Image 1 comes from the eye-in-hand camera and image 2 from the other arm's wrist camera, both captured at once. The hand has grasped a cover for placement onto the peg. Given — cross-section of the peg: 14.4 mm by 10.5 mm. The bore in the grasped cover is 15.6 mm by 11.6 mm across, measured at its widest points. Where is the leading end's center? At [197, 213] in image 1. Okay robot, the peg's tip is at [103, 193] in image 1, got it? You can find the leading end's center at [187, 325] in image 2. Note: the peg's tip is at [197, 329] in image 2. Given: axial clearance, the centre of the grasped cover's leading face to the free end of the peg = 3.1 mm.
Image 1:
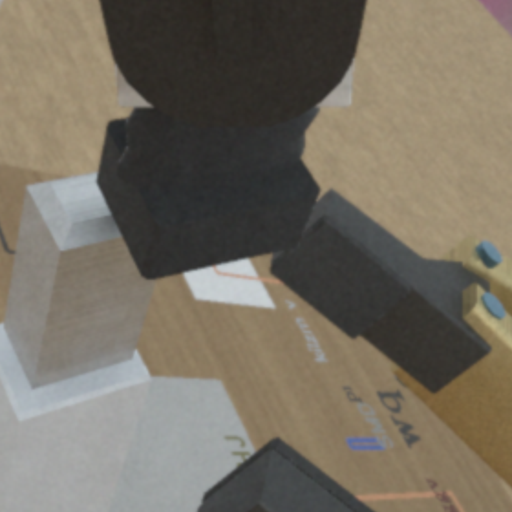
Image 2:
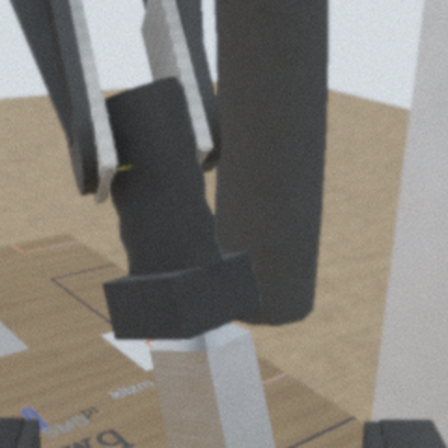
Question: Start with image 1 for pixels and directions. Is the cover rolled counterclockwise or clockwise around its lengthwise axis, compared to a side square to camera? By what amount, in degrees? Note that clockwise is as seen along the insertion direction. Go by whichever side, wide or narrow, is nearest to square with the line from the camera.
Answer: counterclockwise, 36 degrees

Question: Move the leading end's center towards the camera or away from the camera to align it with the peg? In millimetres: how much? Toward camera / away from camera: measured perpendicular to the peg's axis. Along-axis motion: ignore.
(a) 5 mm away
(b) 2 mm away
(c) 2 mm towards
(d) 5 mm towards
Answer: b

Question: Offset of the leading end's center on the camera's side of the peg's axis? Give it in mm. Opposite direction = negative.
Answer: 2

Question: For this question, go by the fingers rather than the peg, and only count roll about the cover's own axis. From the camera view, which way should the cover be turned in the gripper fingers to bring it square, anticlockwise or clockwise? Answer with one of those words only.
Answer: clockwise

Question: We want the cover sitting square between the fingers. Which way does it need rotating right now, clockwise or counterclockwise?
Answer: It needs rotating clockwise, by 26°.

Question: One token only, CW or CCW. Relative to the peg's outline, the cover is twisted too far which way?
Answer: CW
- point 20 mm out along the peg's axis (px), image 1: [133, 62]
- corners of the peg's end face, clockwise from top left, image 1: [50, 182], [131, 166], [155, 204], [72, 223]
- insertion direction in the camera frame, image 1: [-0.25, 0.70, 0.67]
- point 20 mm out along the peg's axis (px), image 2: [173, 212]
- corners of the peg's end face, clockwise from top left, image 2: [162, 335], [190, 324], [232, 323], [204, 335]
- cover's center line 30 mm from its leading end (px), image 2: [143, 137]
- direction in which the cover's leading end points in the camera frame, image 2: [0.23, 0.97, -0.08]
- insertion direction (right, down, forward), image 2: [0.20, 0.98, -0.06]
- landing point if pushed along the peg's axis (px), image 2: [191, 345]
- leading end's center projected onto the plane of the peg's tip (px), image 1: [191, 231]
